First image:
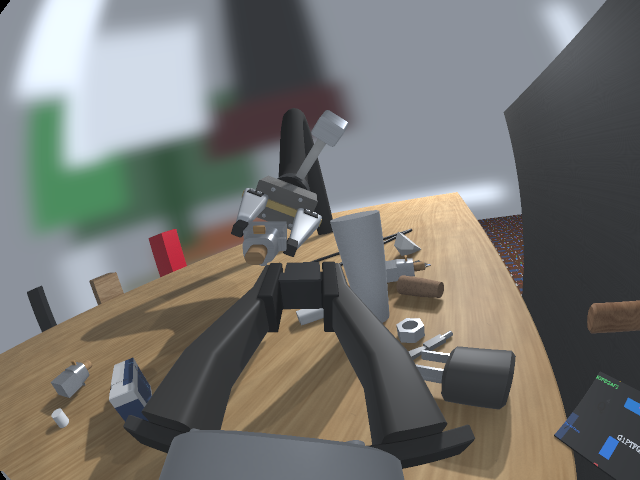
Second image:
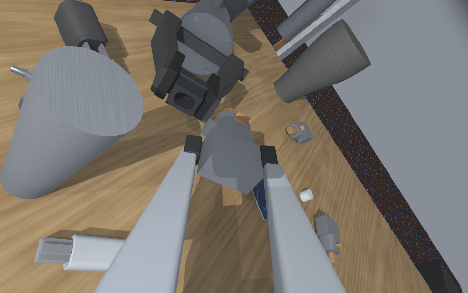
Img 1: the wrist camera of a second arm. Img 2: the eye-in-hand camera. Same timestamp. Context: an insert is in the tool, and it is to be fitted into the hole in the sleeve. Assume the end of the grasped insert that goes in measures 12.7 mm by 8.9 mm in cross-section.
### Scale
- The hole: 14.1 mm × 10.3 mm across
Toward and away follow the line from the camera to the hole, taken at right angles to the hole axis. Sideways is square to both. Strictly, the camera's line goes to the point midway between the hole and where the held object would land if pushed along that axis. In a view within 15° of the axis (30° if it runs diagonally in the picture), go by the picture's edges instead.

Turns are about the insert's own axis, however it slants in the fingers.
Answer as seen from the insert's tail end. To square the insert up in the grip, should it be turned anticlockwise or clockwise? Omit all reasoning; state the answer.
anticlockwise

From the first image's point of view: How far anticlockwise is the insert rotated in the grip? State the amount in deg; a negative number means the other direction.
21
